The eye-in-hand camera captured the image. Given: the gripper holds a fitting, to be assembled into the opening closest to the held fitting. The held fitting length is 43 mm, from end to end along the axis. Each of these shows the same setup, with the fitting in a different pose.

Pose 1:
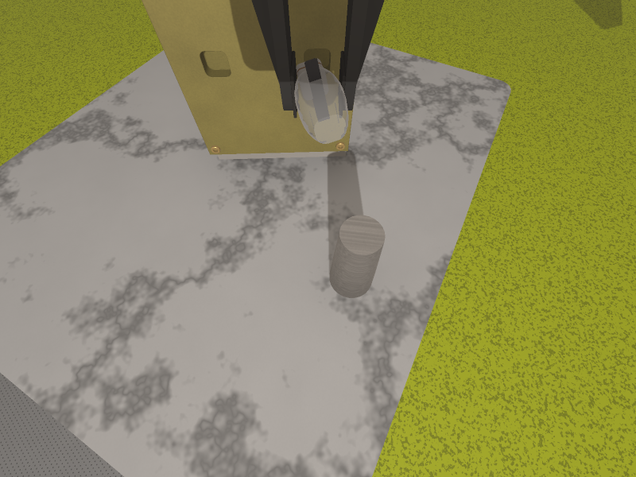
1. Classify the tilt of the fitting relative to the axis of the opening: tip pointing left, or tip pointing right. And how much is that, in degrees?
left, 9°

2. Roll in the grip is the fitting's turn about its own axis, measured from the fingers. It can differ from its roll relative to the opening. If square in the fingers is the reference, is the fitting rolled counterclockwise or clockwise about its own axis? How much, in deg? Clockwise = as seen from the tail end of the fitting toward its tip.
counterclockwise, 13°

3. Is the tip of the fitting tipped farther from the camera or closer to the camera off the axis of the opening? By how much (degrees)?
farther, 8°

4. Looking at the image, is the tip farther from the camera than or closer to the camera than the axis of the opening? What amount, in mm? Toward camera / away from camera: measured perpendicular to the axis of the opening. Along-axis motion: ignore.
closer, 6.4 mm
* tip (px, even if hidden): [309, 73]
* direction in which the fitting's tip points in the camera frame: [-0.18, -0.79, 0.59]

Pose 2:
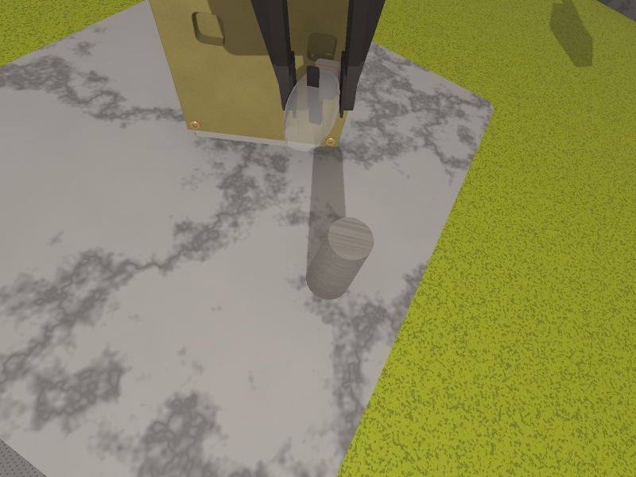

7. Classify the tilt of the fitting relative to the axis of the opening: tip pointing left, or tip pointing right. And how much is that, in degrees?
right, 15°

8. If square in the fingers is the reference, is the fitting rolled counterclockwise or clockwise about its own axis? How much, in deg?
0°

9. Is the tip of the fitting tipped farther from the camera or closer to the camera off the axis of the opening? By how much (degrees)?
farther, 3°

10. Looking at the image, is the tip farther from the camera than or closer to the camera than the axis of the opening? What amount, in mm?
farther, 0.7 mm
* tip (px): [328, 72]
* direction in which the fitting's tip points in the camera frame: [0.27, -0.84, 0.48]

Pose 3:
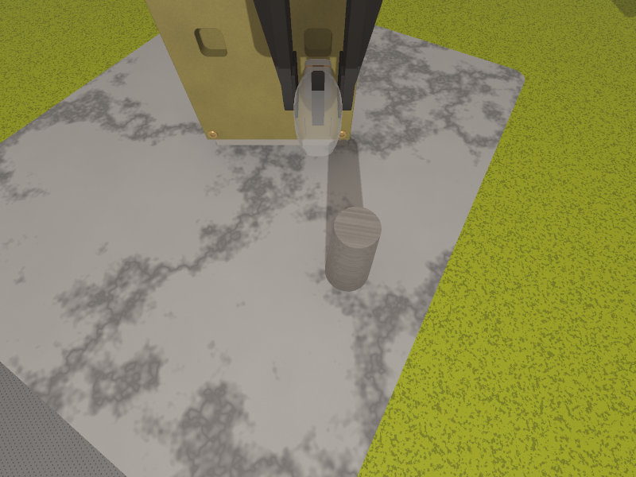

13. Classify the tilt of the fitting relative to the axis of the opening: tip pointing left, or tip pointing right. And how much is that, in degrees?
0°

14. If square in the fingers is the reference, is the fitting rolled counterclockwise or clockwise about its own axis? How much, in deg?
0°

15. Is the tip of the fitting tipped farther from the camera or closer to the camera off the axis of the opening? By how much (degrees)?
0°

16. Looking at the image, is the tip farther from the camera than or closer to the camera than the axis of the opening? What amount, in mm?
0.0 mm
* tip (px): [318, 71]
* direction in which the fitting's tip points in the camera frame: [0.00, -0.89, 0.45]
